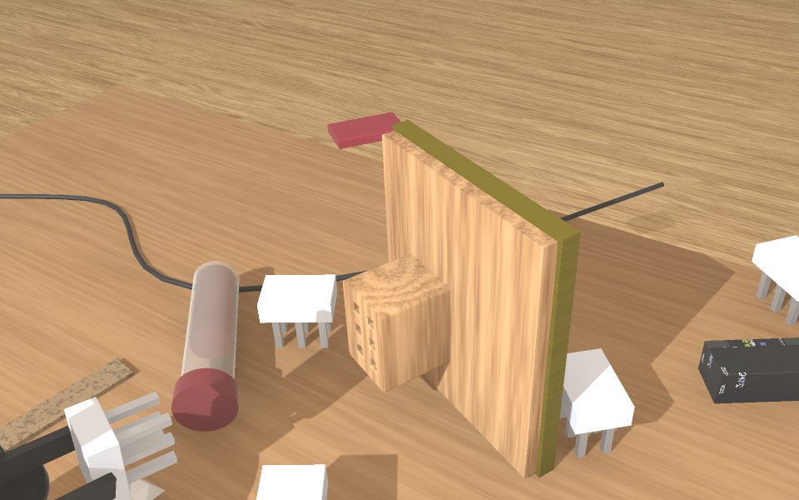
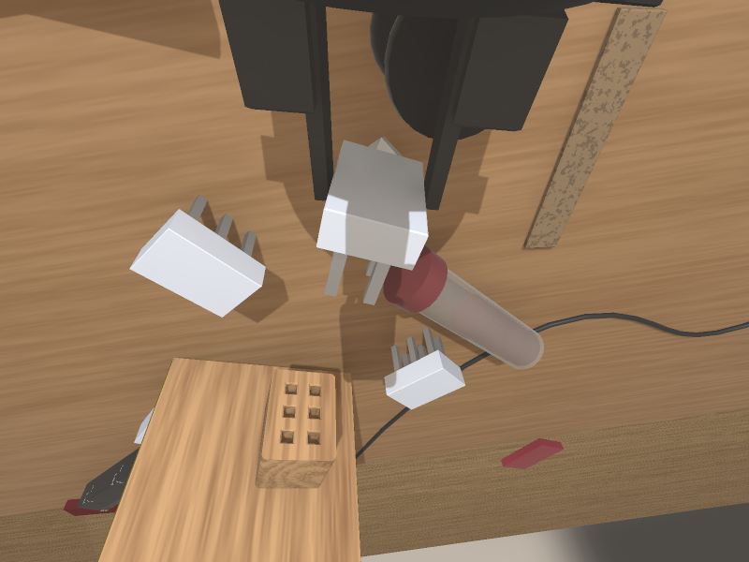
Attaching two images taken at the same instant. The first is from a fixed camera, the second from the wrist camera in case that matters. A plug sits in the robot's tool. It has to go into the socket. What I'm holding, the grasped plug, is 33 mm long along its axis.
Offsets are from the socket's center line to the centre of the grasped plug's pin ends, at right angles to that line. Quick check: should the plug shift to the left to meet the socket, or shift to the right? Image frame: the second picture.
It should shift to the left.
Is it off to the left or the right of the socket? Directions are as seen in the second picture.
right
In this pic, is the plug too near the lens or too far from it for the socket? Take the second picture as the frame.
Too far
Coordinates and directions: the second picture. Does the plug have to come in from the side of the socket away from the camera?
Yes
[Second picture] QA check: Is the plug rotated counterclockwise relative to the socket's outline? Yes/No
No
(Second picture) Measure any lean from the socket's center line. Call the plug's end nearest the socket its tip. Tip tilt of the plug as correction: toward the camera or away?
As correction, the tip should be tilted 4° toward the camera.
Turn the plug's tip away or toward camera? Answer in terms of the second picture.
toward
